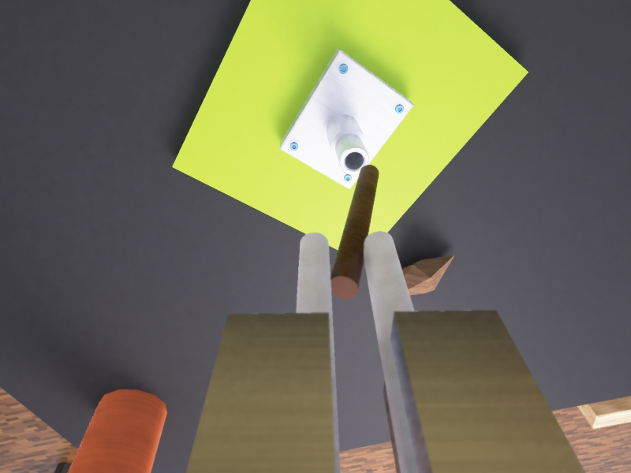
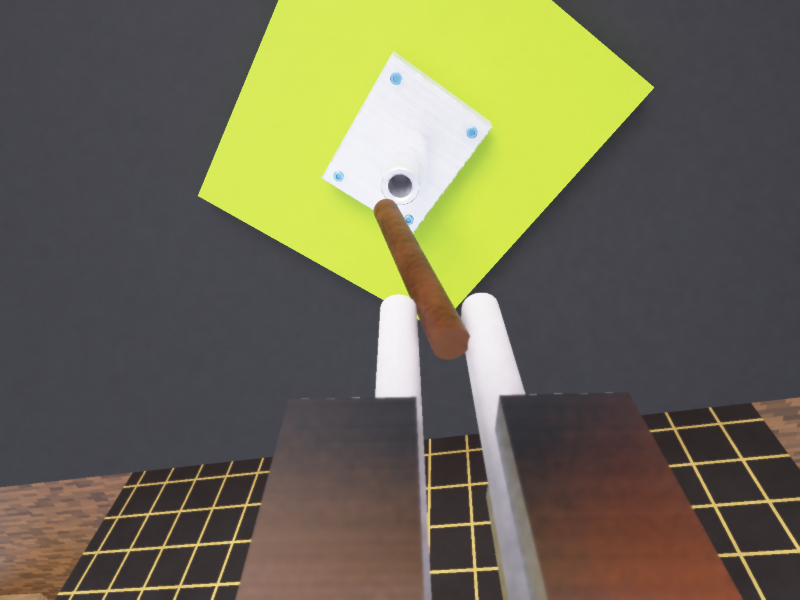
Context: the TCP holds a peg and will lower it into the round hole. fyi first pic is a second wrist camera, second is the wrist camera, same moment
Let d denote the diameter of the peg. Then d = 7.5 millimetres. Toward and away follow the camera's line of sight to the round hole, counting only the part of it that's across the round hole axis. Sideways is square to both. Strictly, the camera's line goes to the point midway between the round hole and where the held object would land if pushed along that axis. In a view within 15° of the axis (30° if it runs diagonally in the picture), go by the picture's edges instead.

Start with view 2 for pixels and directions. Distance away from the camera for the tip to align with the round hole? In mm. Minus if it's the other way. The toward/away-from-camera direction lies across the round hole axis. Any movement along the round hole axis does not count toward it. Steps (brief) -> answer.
View 2: tip at x=385, y=210, round hole at x=400, y=187
View 1: tip at x=369, y=173, round hole at x=354, y=161
Let g be the gap along the axis, d the offset away from view 2's camera, and s the offset to the right in view 2
s ≈ -2.9 mm
In view 2 it looks 7.4 mm out along the axis: 0.36 g + 0.93 d + 0.02 s = 7.4
In view 1 it looks 6.3 mm out along the axis: 0.42 g - 0.75 d - 0.51 s = 6.3
Solving: g = 15.3 mm, d = 2.1 mm
Answer: -2.1

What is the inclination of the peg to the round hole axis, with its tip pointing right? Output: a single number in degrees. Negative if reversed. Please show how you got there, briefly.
Tip at x=385, y=210
50 mm back along its center line: x=430, y=300
If it were straight, that would be at x=364, y=307
The difference has a component of 63.3 px right
At about 4.72 px/mm, that's 63.3 / 4.72 = 13.4 mm
Its rear end leans asin(13.4 / 50) = 16° that way, so its tip points left
Answer: -16

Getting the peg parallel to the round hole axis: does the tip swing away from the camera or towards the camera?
towards
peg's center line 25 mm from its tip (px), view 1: x=361, y=206
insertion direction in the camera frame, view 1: [-0.07, -0.56, 0.82]
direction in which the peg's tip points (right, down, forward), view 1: [0.21, -0.56, 0.80]
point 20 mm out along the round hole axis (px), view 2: x=395, y=212
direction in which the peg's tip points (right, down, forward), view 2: [-0.21, -0.54, 0.82]
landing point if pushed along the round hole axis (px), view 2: x=390, y=191
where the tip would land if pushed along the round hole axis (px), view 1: x=362, y=158
